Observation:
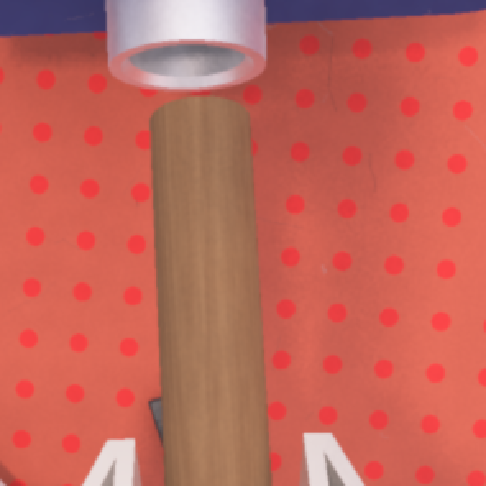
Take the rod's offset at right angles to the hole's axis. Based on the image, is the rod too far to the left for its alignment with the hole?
No
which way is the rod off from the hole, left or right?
right
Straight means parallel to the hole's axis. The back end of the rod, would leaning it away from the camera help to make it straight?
Yes
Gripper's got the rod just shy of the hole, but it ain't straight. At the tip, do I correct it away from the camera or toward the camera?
Toward
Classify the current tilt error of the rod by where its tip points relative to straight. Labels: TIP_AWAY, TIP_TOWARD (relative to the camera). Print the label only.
TIP_AWAY
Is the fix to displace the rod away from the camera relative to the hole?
Yes
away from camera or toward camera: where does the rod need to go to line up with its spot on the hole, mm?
away from camera, 3.6 mm
